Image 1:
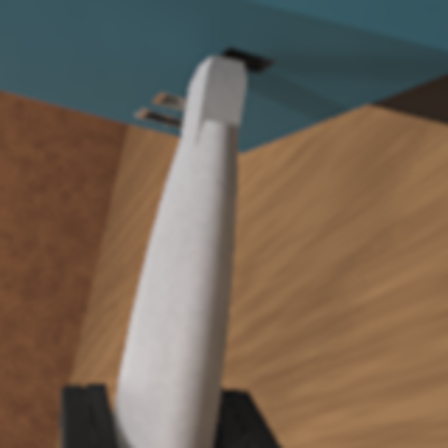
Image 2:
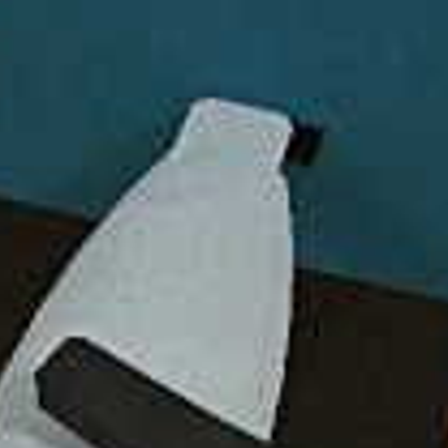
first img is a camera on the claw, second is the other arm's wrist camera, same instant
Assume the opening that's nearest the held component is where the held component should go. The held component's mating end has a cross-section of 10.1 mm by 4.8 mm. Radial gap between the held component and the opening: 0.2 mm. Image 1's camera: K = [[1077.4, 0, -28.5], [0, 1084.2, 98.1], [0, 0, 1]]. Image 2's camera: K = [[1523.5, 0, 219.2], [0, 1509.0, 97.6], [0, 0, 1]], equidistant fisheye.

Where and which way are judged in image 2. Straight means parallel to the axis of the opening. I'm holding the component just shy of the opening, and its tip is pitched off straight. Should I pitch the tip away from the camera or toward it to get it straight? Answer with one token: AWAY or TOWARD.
AWAY
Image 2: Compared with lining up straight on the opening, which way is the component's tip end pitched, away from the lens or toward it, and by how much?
Toward the lens, 4°
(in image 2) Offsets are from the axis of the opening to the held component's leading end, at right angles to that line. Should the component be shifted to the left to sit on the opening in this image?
No
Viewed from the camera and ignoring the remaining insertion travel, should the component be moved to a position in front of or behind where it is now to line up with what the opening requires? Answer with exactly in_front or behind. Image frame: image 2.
behind
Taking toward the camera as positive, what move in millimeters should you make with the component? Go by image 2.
-1.4 mm
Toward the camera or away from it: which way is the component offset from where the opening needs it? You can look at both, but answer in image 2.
Toward
